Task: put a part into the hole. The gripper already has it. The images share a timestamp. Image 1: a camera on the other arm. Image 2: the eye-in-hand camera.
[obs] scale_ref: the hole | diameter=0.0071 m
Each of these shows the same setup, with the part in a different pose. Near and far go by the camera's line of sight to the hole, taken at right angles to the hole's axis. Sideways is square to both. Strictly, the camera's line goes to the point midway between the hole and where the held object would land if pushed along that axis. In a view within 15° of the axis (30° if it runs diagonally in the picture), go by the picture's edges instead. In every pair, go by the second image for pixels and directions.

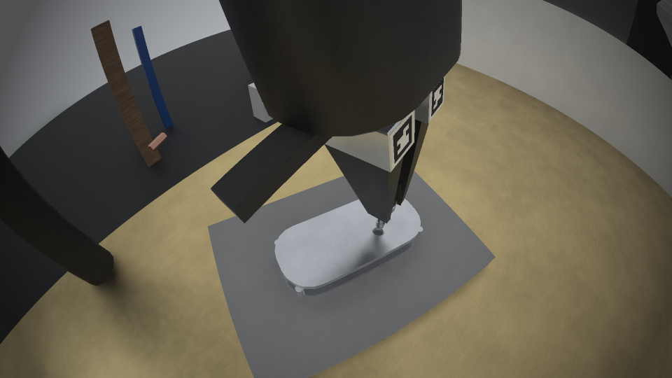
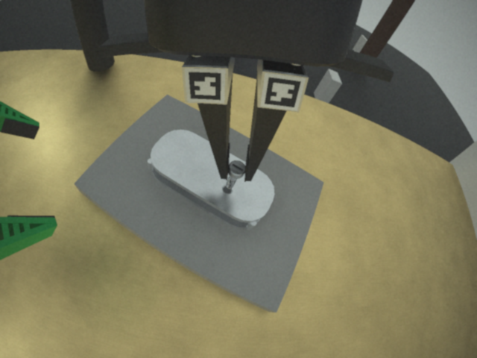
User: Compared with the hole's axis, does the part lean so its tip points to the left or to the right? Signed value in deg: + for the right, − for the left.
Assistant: 0.3

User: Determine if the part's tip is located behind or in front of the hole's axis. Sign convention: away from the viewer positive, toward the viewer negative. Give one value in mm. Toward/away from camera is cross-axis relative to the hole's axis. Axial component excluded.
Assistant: 0
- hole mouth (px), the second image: (227, 188)
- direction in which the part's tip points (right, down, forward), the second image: [-0.22, 0.44, 0.87]

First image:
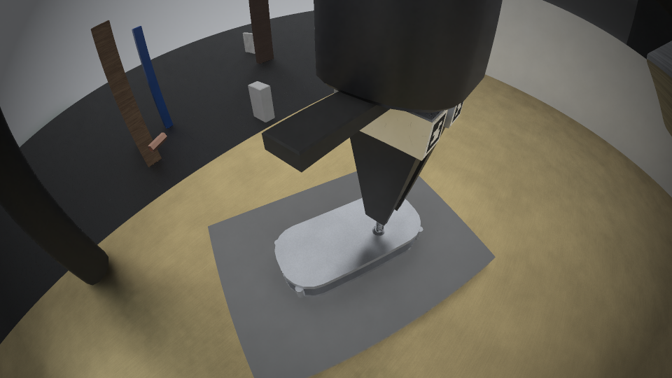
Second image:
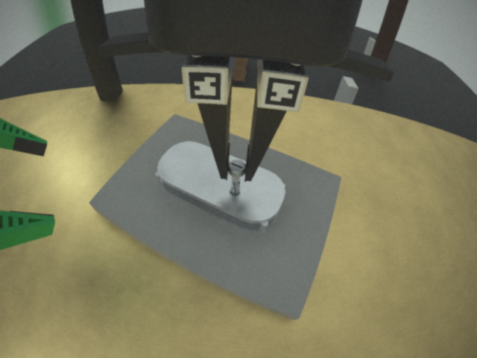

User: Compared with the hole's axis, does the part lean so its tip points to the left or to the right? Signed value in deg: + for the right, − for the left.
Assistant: 0.0

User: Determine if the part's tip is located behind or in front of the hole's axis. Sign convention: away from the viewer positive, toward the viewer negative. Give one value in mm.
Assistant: 0
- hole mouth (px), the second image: (234, 191)
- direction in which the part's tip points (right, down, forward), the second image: [-0.06, 0.60, 0.79]

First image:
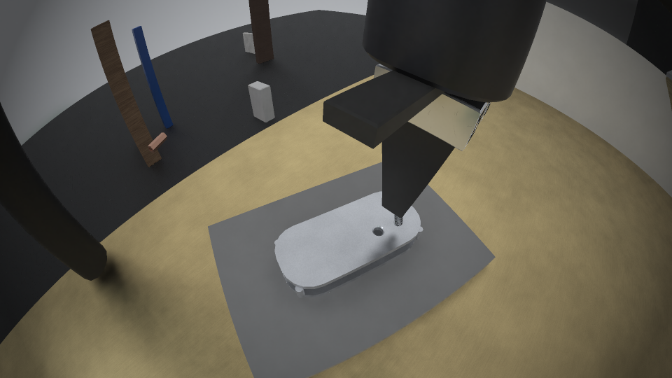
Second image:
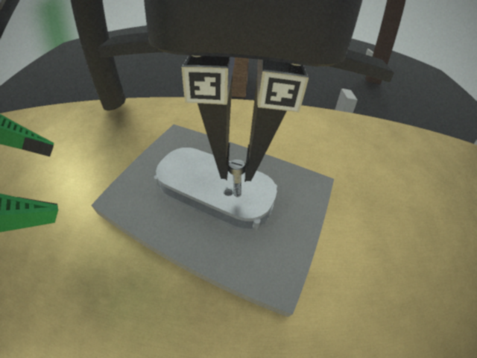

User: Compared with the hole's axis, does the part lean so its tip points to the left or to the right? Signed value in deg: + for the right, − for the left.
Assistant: 2.8

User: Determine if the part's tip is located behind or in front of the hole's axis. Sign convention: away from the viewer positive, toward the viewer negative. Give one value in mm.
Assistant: -10
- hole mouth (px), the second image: (228, 191)
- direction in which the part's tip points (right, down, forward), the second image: [0.01, 0.76, 0.65]

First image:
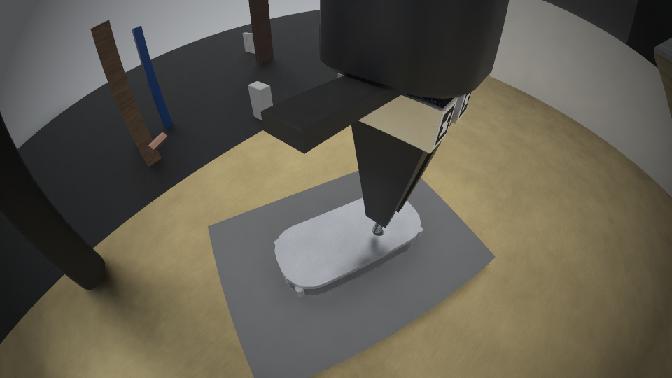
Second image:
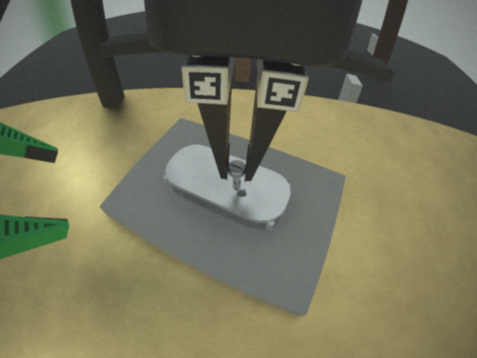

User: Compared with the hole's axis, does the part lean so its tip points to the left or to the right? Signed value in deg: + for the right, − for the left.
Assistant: -0.3

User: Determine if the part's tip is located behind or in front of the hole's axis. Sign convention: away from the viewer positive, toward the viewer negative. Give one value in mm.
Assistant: 0
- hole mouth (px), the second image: (241, 192)
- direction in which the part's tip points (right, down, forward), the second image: [-0.02, 0.52, 0.85]
